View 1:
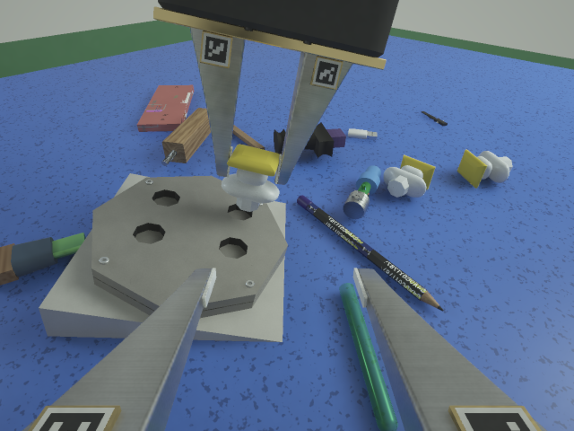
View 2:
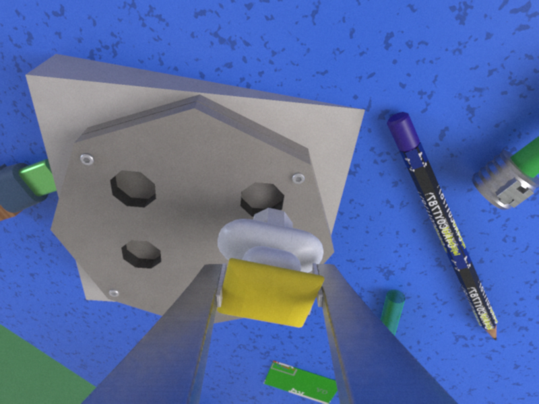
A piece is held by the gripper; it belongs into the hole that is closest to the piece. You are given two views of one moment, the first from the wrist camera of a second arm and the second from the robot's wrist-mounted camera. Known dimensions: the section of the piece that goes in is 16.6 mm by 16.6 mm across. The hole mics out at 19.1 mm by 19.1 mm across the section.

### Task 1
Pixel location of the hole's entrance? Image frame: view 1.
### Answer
(240, 211)
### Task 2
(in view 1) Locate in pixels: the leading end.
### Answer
(247, 204)
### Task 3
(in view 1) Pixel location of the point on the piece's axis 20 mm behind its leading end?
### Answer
(251, 182)
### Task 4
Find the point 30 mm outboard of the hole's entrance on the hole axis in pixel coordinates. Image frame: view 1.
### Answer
(246, 180)
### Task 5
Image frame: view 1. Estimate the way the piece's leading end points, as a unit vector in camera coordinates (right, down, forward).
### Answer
[-0.19, 0.77, 0.61]
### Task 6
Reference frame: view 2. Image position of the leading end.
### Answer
(271, 223)
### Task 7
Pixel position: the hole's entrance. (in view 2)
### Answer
(262, 200)
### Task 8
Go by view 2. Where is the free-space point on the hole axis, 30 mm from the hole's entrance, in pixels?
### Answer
(260, 247)
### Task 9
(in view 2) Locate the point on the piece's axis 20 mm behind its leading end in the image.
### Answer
(270, 256)
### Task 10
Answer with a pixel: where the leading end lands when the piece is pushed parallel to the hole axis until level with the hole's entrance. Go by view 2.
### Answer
(271, 208)
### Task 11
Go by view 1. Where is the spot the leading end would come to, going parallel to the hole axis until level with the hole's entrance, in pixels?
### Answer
(245, 215)
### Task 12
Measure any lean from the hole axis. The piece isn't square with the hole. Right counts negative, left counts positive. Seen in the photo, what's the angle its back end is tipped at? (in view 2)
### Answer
2°
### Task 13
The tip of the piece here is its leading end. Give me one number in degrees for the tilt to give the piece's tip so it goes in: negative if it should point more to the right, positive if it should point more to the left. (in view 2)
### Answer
+2°
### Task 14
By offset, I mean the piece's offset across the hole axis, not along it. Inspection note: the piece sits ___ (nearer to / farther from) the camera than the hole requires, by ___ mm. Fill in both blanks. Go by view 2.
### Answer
Farther from, 4.1 mm
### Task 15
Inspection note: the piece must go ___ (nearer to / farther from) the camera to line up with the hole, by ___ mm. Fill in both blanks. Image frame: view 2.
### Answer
Nearer to, 4.1 mm
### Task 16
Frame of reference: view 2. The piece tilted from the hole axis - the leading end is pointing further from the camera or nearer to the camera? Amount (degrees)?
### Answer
1° further
